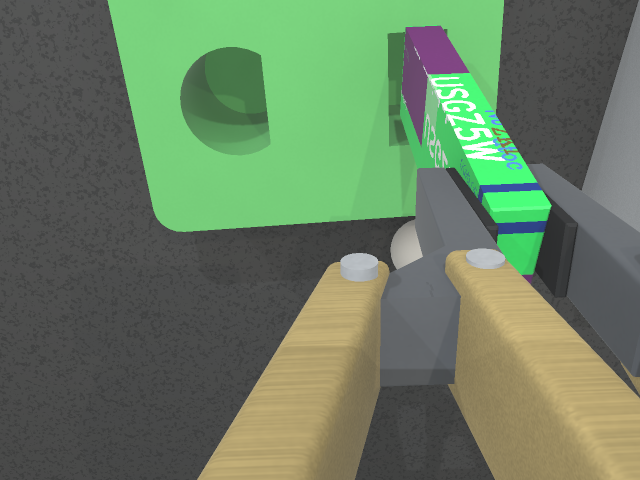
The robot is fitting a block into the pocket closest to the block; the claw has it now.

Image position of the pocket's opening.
(417, 90)

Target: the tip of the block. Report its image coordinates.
(418, 71)

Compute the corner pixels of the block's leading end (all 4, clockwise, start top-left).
(405, 25), (440, 24), (431, 113), (399, 114)

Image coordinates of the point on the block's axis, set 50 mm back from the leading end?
(458, 160)

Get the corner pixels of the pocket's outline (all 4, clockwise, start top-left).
(387, 33), (447, 28), (444, 142), (389, 146)

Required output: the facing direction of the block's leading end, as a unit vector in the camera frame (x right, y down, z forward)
[-0.04, -0.62, 0.79]

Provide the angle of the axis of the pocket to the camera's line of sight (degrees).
16.8°

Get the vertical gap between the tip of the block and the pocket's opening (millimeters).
6.0 mm

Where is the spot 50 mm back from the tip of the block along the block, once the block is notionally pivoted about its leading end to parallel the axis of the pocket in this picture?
(459, 121)

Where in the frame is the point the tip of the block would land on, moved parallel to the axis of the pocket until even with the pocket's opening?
(415, 67)

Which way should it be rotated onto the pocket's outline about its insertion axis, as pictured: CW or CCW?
CCW

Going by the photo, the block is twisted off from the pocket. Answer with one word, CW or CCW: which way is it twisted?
CW

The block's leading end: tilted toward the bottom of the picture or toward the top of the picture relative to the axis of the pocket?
Up

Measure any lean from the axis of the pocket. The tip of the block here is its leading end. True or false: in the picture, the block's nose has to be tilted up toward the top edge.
False

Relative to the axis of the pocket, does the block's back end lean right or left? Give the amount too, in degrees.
Right, 1.1°

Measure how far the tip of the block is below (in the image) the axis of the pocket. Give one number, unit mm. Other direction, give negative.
-6.7

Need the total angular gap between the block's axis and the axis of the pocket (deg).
10.5°
